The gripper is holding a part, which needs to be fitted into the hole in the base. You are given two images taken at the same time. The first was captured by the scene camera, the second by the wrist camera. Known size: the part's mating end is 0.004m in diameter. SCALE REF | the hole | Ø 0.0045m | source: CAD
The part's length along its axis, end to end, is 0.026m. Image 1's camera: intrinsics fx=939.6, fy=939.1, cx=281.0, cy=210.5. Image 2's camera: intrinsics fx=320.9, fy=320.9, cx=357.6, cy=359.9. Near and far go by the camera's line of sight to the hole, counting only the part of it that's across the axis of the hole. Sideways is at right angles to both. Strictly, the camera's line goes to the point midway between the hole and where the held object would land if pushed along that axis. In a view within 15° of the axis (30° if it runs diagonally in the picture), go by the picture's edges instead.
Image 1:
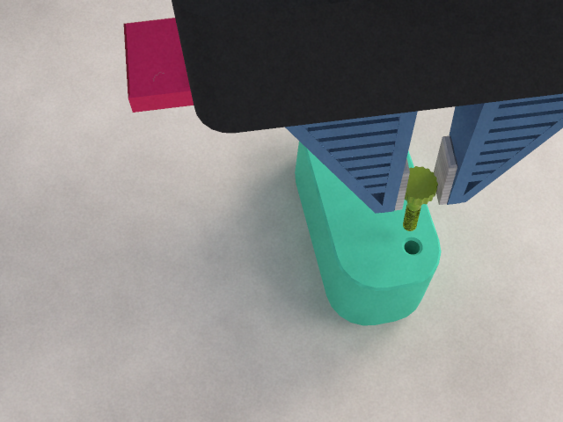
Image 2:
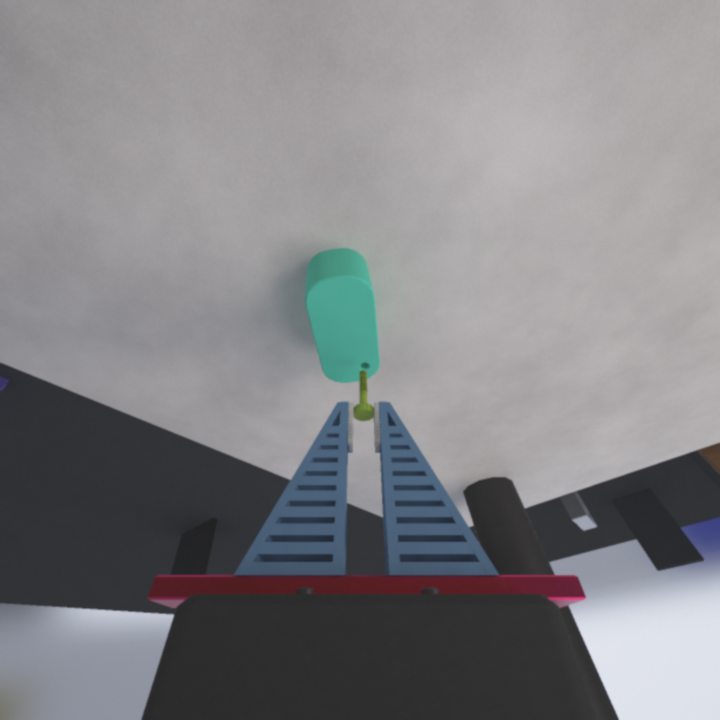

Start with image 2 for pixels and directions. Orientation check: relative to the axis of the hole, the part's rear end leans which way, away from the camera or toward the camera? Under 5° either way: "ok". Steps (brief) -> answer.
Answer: If it were straight, the part would be seen about 46° from end-on
It's seen about 48° from end-on
Its rear end leans 48 - 46 = 2° away from the camera, so its tip points toward the camera
So: ok
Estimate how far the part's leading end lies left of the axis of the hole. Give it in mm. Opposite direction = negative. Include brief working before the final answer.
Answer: Tip at (363, 372), hole at (364, 366)
Gap along the axis ≈ 7.4 mm
Pushed straight in, it lands at (361, 362)
Its miss has a component of 2.3 px left
Scale that way ≈ 1.9 px/mm
Offset = 2.3 / 1.9 = 1.2 mm
So: 1.2
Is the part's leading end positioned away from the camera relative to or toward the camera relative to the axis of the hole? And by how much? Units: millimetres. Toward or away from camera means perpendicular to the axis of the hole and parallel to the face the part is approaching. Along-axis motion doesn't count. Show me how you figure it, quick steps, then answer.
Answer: Image 2: tip at (363, 372), hole at (364, 366)
Image 1: tip at (409, 225), hole at (412, 246)
Let g be the gap along the axis, d the offset away from image 2's camera, and s the offset to the right in image 2
s ≈ -1.2 mm
In image 2 it looks 3.0 mm out along the axis: 0.71 g + 0.71 d = 3.0
In image 1 it looks 5.2 mm out along the axis: 0.48 g - 0.71 d + 0.52 s = 5.2
Solving: g = 7.4 mm, d = -3.2 mm
So: Toward, 3.2 mm
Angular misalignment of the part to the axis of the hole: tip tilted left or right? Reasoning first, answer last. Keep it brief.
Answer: Tip at (363, 372)
20 mm back along its center line: (363, 404)
If it were straight, that would be at (367, 403)
The difference has a component of 4.1 px left
At about 2.16 px/mm, that's 4.1 / 2.16 = 1.9 mm
Its rear end leans asin(1.9 / 20) = 5° that way, so its tip points right
So: Right
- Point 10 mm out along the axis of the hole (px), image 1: (418, 230)
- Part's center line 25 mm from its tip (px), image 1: (418, 184)
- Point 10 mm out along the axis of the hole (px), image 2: (366, 380)
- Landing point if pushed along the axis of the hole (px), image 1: (405, 237)
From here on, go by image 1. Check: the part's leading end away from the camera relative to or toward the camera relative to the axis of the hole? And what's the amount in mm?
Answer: Away, 1.9 mm
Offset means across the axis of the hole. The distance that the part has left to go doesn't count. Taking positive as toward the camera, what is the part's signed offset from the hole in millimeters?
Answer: -1.9 mm
